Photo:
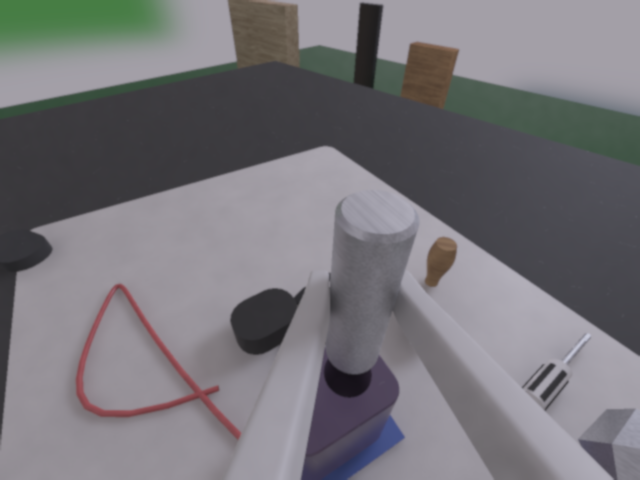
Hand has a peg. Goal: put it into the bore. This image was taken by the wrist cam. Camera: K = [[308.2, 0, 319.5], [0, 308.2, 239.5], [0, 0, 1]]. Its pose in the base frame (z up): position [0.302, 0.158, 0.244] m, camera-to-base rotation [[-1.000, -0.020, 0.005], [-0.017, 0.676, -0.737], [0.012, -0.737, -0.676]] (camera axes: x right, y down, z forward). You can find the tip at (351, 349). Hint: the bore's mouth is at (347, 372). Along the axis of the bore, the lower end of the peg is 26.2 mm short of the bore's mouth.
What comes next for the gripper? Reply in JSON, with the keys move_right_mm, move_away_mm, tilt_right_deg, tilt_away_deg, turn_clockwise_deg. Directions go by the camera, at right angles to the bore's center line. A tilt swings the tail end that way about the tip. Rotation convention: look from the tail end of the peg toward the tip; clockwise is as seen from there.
{"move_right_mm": -0.2, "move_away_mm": -0.1, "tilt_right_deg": -1, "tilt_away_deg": 0, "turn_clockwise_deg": 0}
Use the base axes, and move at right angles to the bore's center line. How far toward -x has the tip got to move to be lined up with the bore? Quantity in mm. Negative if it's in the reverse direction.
-0.2
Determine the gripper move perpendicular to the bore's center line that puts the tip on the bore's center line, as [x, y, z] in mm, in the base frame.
[0.2, 0.1, 0.0]
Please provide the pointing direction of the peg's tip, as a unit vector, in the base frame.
[0.01, 0.00, -1.00]
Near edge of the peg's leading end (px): (348, 371)
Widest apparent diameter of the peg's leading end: 46 px
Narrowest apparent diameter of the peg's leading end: 41 px
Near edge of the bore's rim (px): (343, 397)
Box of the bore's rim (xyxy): [323, 350, 371, 397]
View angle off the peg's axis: 29°
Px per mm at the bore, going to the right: 1.8
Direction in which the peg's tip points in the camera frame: [-0.02, 0.74, 0.68]
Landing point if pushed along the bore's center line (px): (348, 372)
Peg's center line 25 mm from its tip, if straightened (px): (356, 322)
